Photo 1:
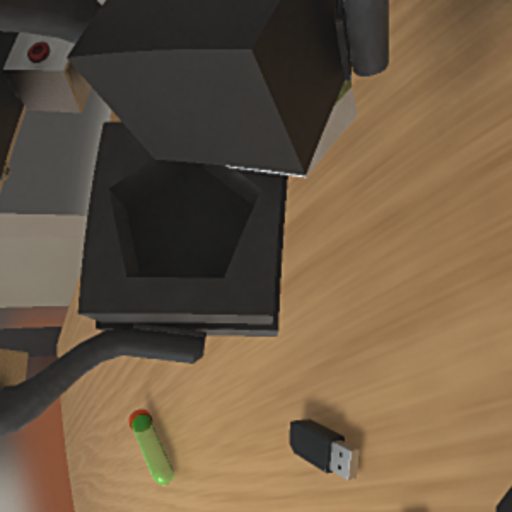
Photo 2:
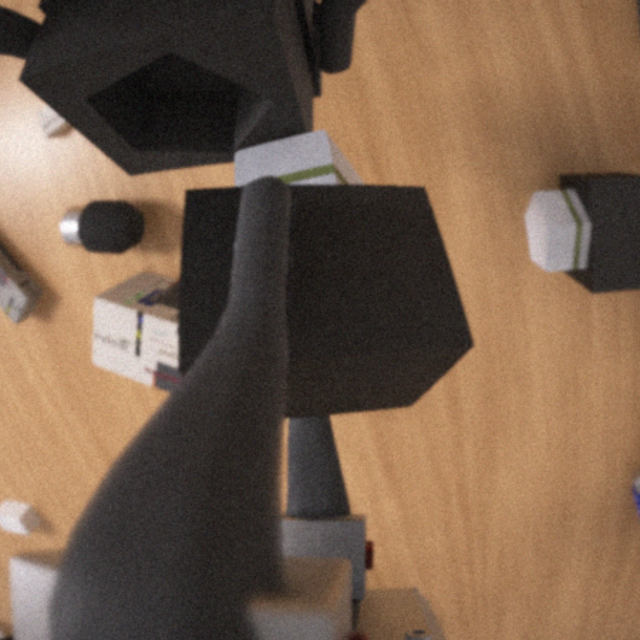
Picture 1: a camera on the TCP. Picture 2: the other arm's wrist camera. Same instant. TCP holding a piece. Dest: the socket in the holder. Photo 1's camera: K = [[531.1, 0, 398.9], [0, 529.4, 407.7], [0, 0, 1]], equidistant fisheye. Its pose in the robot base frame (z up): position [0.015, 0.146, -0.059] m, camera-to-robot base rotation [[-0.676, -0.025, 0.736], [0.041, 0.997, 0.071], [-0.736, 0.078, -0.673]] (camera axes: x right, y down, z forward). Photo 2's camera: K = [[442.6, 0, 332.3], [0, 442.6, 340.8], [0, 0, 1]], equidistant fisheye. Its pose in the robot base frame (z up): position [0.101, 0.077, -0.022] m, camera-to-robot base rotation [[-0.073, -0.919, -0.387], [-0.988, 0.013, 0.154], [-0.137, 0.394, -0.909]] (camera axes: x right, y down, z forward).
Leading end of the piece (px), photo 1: (286, 127)
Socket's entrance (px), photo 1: (180, 211)
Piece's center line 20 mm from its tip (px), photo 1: (258, 60)
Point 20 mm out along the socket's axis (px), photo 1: (163, 175)
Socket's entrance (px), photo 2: (178, 114)
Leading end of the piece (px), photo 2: (294, 179)
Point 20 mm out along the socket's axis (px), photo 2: (163, 221)
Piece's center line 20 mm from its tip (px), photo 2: (304, 261)
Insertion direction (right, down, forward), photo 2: [0.00, -1.00, 0.09]
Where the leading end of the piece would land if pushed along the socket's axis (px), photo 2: (295, 157)
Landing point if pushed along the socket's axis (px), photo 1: (285, 137)
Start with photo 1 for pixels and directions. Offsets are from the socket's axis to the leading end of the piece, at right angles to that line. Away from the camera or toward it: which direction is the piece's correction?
Toward the camera.
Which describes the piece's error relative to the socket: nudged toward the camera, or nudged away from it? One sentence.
It's nudged away from the camera.
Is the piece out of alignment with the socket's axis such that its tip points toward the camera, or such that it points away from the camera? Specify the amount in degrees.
13 deg toward
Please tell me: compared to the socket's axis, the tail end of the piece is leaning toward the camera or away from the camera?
Away
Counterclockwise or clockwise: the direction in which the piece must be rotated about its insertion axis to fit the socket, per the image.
counterclockwise
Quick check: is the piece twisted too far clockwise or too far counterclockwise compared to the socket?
clockwise
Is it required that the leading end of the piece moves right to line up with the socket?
No
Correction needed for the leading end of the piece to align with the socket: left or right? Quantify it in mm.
22.8 mm left
